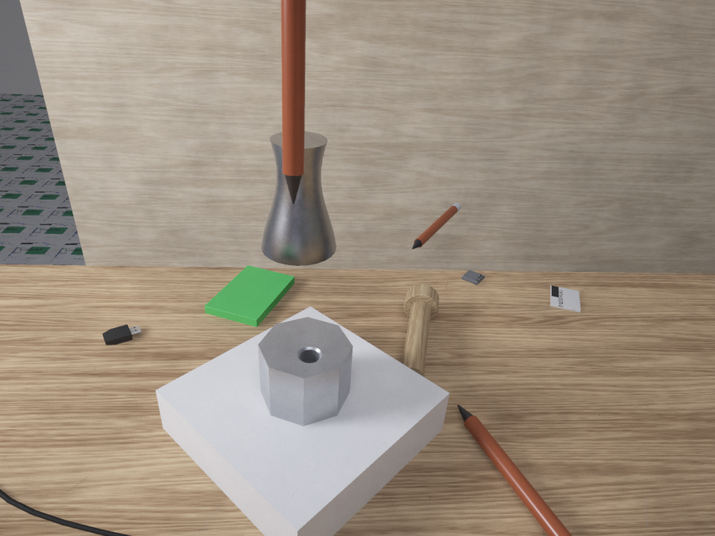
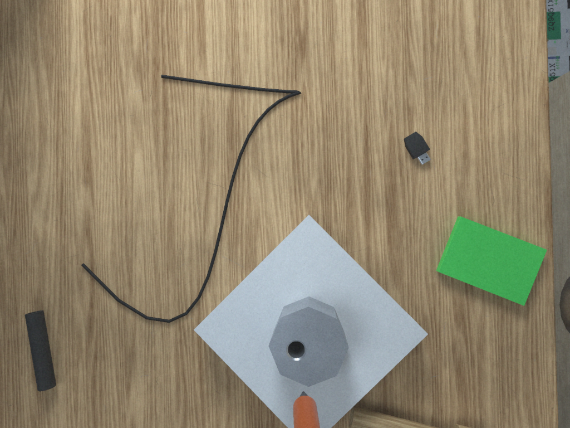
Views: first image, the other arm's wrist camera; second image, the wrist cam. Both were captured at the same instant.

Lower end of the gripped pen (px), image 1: [293, 203]
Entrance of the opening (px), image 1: [309, 354]
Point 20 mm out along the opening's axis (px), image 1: [310, 324]
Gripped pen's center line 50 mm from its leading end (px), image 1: [293, 86]
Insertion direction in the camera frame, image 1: [-0.06, 0.85, 0.52]
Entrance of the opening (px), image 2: [296, 350]
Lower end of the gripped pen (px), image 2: [303, 392]
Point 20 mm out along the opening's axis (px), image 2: [294, 361]
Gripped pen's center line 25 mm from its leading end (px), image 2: [306, 420]
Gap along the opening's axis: 83 mm
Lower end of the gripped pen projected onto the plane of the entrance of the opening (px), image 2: [306, 337]
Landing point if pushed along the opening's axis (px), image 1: [294, 346]
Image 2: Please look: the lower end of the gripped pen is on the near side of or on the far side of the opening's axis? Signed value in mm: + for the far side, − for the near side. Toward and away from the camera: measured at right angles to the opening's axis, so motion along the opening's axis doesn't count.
-9
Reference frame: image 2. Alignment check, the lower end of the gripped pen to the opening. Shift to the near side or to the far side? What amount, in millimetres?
Far side, 9 mm
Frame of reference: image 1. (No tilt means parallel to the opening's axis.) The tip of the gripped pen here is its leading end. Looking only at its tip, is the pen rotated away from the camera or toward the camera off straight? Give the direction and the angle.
Toward the camera, 4°
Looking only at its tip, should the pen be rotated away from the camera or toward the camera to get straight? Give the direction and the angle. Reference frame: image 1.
Away from the camera, 4°
